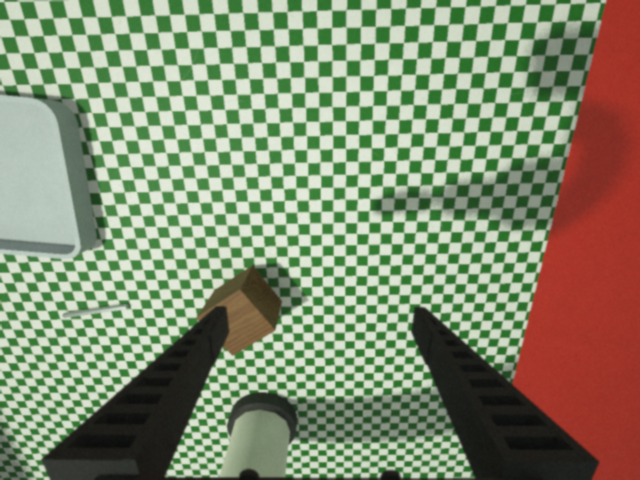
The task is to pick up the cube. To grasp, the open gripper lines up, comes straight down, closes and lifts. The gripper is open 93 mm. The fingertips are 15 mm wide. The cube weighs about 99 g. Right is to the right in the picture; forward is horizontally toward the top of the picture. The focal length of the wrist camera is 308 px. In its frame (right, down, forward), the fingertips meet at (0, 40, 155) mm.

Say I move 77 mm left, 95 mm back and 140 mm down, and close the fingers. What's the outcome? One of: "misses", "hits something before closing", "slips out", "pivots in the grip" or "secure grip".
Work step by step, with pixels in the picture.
Open fingertips: (201, 318) and (291, 318)
Their height above the table: 36 mm
Way in: clear.
The fingers overlap it by 19 mm from their tips.
Width at the pads: 70 mm
Once gripped, the pads press on it about 10° from head-on.
Weight: about 99 g
Center of mass: (242, 308), 8 mm horizontally from the middle of where it's gripped
The pads can hold that.
Answer: secure grip
